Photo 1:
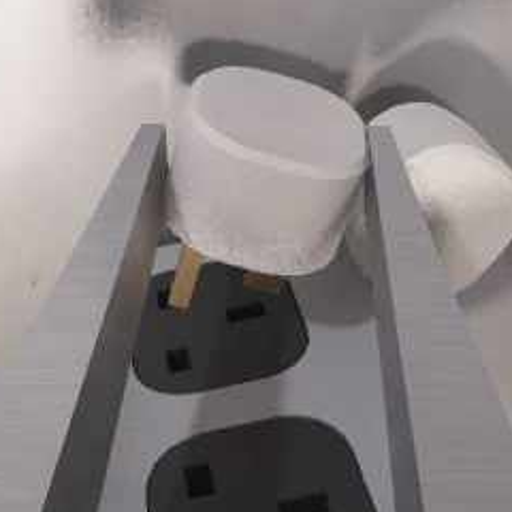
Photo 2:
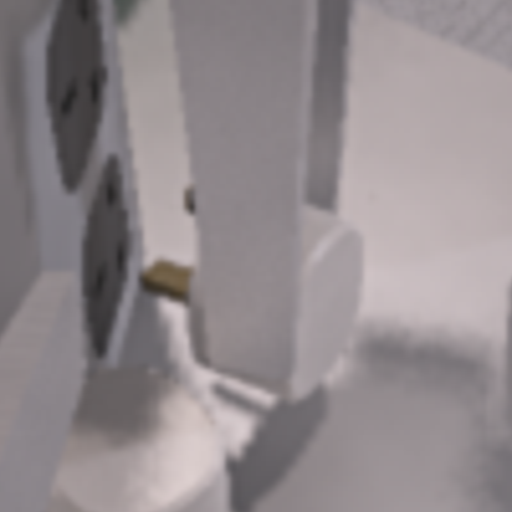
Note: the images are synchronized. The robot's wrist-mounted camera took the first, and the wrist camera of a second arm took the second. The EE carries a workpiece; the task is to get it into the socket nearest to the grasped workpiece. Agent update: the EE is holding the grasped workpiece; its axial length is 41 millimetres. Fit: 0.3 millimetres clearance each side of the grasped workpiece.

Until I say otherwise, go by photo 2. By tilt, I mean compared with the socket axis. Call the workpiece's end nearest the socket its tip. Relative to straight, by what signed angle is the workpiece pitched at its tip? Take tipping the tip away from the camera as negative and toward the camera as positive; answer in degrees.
-17.4°

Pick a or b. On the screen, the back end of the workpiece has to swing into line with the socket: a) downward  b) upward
b

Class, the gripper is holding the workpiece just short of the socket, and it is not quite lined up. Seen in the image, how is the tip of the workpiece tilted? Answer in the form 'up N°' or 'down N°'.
up 12.8°

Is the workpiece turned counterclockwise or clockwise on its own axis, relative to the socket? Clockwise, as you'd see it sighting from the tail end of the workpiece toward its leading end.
Clockwise

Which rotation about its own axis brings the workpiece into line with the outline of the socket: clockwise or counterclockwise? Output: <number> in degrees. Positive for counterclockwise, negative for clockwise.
13.8

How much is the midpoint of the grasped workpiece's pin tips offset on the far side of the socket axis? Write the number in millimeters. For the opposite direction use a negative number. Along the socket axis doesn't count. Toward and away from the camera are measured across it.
-7.5
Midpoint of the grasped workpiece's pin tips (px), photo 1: (227, 277)
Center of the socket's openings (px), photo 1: (214, 318)
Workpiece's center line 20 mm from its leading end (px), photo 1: (253, 201)
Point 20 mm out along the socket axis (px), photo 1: (203, 246)
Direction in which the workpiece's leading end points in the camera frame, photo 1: [-0.27, 0.86, 0.44]
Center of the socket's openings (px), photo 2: (107, 257)
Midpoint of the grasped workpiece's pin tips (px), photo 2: (166, 256)
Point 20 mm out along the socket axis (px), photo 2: (191, 265)
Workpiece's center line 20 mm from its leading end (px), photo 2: (243, 283)
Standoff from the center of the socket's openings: 15.5 mm
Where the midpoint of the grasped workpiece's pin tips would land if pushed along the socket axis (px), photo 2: (100, 250)
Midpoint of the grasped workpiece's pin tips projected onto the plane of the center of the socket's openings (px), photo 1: (235, 334)

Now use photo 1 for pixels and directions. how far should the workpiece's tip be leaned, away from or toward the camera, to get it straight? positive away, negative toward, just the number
-3.1°

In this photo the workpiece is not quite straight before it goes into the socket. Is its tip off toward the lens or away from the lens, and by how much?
Away from the lens, 3.1°
